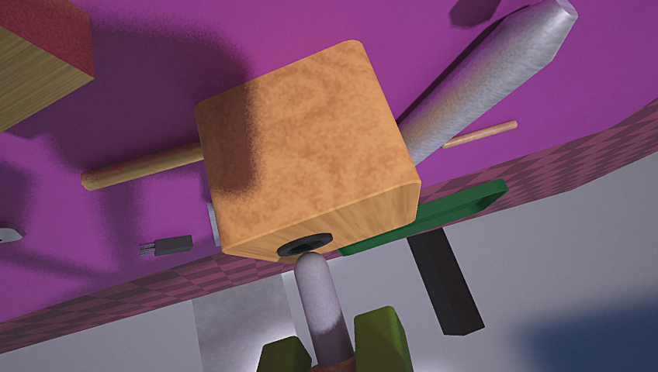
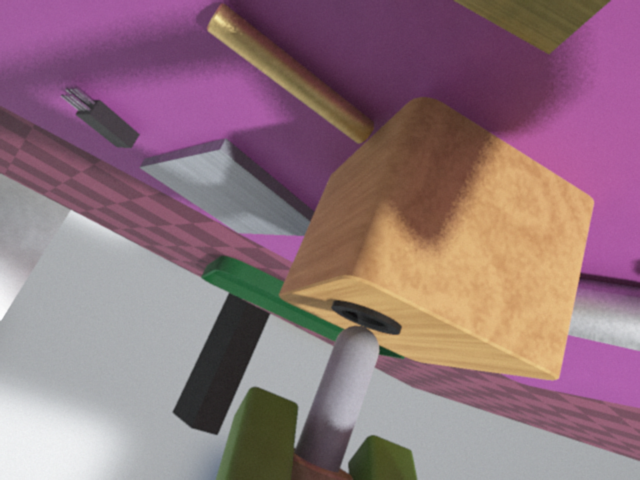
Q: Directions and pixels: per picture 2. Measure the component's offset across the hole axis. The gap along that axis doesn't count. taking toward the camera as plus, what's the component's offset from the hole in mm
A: +1 mm
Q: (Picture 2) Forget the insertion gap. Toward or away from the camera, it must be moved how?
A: Away from the camera
